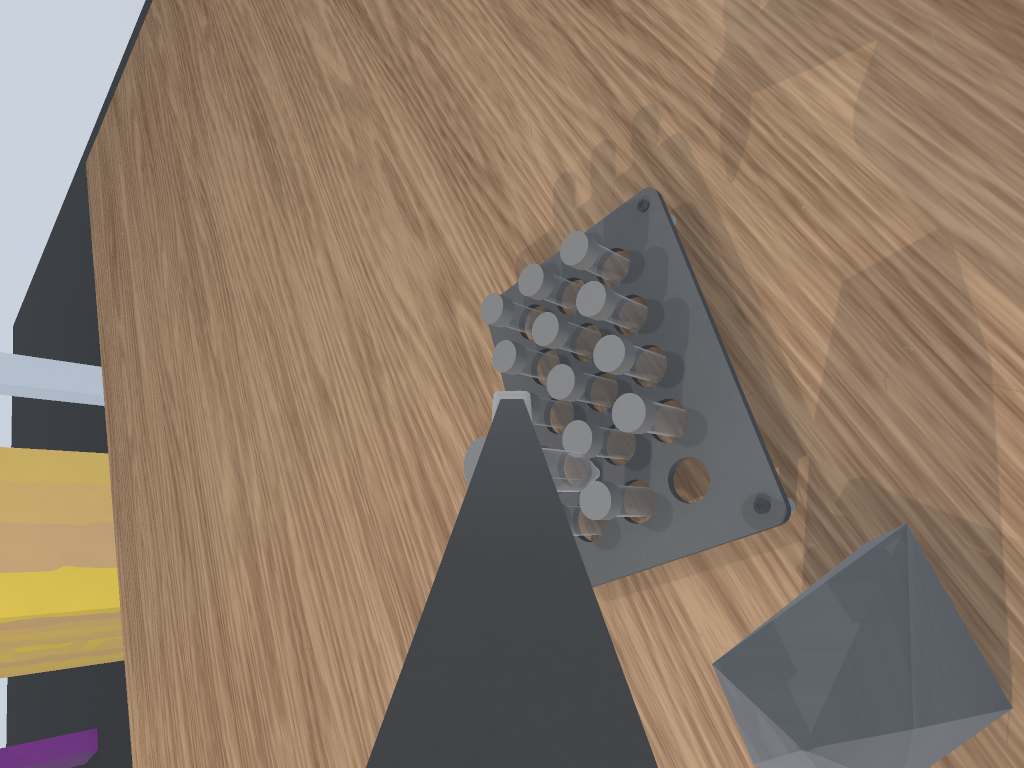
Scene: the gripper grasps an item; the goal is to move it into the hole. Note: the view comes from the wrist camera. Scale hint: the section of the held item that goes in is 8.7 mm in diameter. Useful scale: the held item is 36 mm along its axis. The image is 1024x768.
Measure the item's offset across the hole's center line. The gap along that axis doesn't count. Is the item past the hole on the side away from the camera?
No

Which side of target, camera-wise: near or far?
Near.
